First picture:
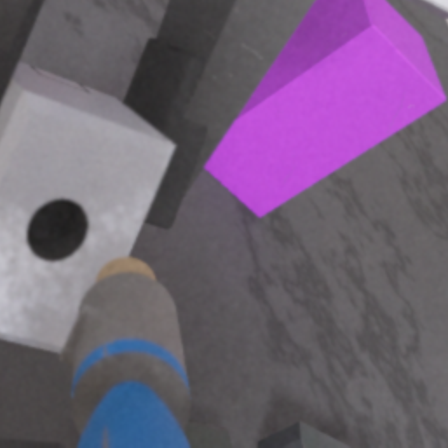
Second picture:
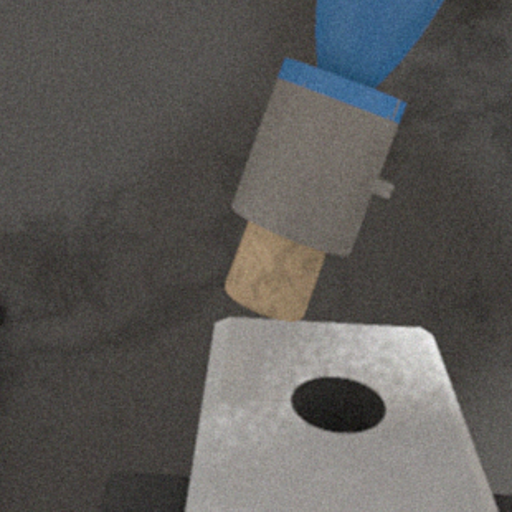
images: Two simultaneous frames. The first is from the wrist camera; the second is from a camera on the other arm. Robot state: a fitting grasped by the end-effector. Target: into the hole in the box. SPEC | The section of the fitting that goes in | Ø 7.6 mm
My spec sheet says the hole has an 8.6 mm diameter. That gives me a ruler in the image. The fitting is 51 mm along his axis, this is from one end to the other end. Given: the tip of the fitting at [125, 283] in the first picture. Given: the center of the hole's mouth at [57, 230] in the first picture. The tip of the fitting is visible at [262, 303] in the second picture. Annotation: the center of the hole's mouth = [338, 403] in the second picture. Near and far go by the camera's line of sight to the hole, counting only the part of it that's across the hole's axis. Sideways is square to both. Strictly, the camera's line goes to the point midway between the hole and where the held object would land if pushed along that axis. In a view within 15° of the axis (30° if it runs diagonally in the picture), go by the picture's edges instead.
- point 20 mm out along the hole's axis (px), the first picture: [113, 310]
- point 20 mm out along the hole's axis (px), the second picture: [352, 189]
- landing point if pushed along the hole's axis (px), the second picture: [258, 391]

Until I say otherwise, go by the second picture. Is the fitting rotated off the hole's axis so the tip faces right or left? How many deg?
17 degrees left

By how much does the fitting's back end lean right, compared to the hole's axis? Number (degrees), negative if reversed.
+17
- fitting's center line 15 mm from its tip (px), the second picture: [320, 146]
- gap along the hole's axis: 9 mm

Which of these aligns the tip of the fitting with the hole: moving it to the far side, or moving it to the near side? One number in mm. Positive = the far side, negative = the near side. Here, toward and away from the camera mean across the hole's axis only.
-1

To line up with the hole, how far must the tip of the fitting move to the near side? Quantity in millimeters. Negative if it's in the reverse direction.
+1
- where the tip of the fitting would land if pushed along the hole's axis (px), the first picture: [101, 251]
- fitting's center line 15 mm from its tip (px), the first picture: [129, 363]

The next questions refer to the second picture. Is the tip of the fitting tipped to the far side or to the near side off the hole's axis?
near side

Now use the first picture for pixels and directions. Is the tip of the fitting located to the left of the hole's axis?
no

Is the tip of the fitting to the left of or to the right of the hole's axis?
right
